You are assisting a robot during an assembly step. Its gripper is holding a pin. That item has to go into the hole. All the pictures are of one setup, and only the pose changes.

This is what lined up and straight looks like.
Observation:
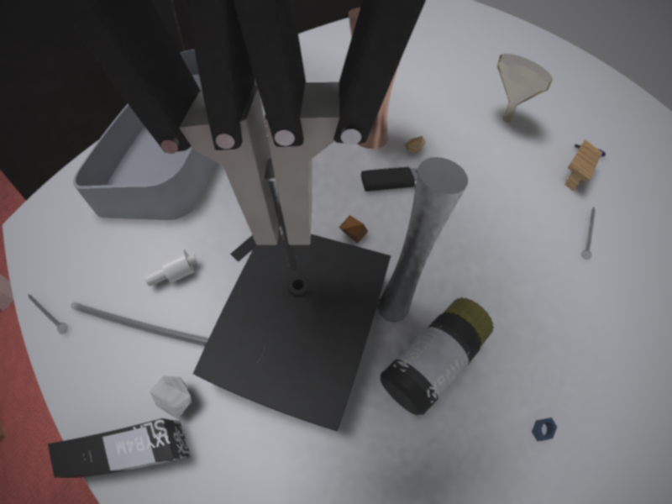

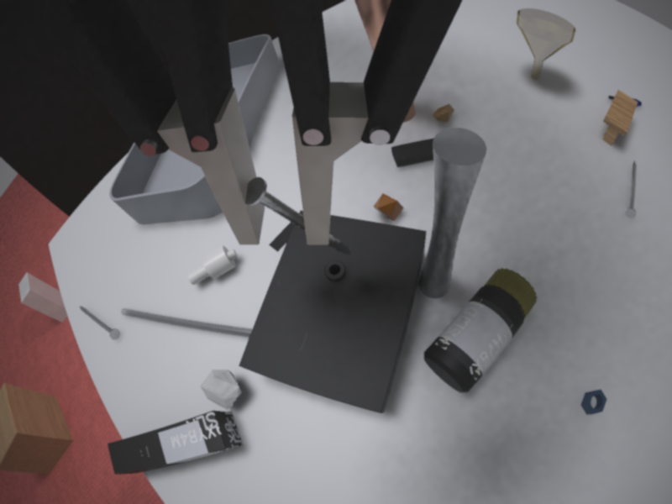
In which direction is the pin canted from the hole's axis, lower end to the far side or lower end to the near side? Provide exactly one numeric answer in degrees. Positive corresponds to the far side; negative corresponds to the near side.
0.5

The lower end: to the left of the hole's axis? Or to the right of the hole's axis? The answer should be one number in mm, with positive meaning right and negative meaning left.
9.6

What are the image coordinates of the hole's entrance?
(334, 269)

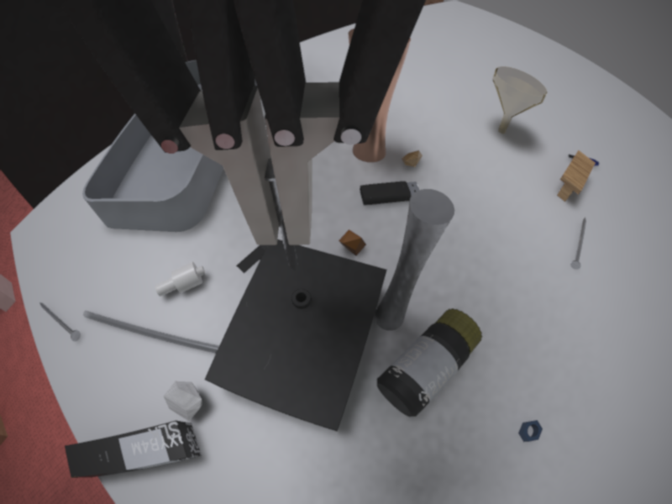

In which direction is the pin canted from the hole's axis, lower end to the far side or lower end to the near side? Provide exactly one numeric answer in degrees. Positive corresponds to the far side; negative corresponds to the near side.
0.0

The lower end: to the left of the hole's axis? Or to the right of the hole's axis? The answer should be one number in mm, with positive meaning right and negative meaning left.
0.0

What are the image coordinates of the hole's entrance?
(301, 297)

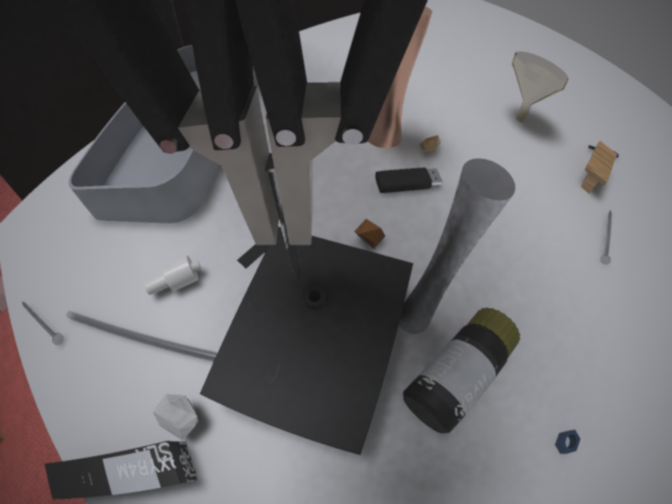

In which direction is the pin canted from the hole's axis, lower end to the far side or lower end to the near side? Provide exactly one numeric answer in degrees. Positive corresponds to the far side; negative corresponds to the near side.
-7.4

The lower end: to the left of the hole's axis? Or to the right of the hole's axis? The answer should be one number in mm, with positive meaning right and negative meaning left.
-5.5

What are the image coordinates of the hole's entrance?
(314, 295)

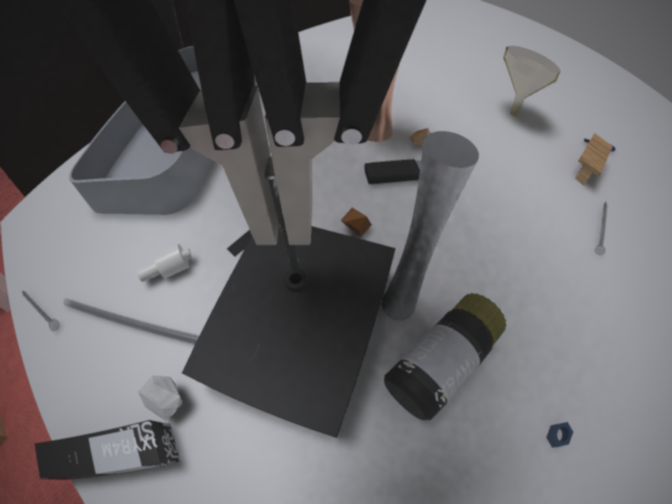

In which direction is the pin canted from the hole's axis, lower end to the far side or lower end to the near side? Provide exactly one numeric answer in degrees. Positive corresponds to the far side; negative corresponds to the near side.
-0.6

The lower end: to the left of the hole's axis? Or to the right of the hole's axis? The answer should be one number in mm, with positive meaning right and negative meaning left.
1.1

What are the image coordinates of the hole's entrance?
(295, 278)

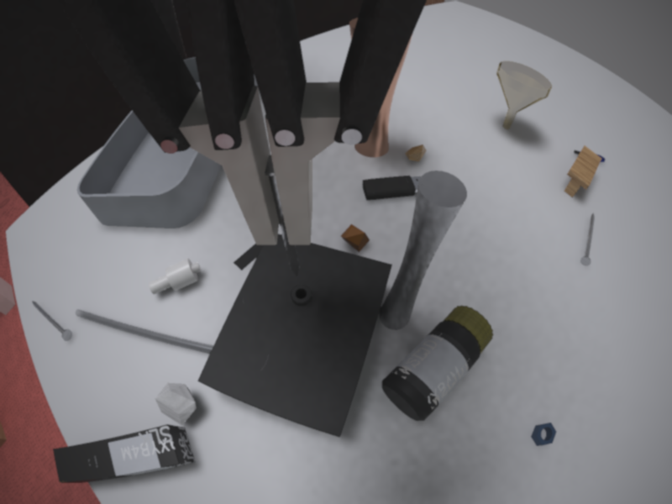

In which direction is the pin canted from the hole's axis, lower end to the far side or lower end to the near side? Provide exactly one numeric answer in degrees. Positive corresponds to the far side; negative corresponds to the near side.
-3.2

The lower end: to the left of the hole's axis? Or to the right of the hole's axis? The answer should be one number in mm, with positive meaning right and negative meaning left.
0.0

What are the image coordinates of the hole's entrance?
(300, 293)

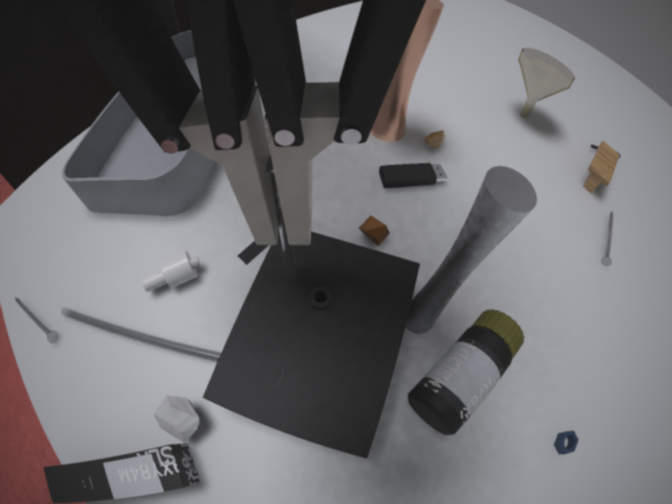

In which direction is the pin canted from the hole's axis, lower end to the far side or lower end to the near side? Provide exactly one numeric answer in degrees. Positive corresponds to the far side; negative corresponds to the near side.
-8.7

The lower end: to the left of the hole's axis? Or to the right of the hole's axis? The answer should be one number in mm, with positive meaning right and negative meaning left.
-11.1

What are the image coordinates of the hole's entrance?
(320, 296)
